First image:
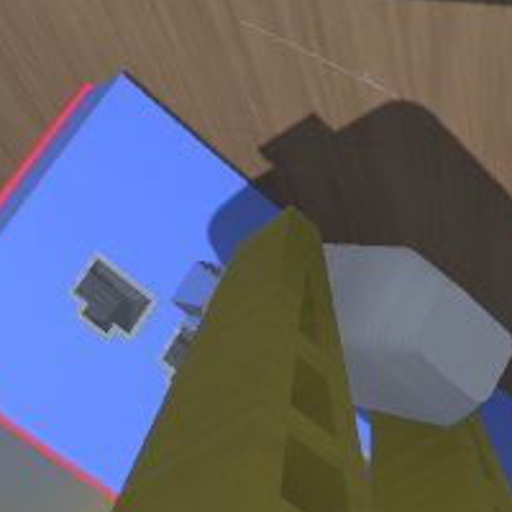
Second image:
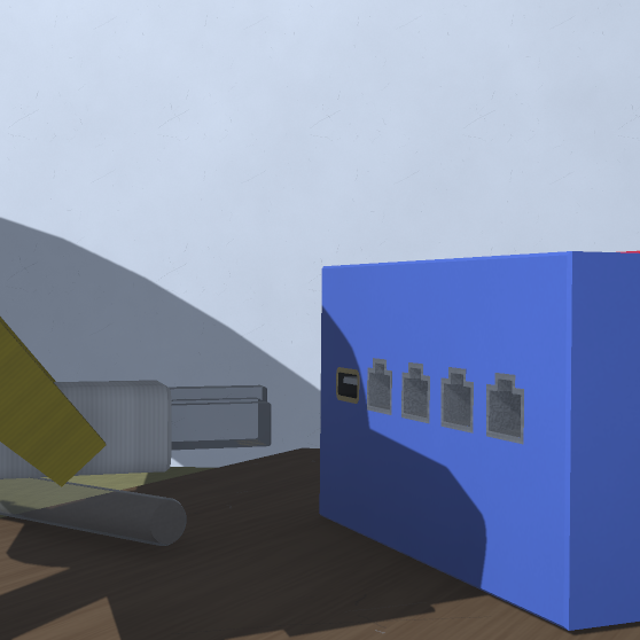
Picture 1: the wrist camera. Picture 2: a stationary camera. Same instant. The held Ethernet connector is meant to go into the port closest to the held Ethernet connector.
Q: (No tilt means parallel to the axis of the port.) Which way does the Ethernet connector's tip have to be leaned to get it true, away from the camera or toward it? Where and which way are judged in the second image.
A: Away
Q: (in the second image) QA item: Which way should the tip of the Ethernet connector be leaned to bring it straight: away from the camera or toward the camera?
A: The tip should be leaned 6° away from the camera.
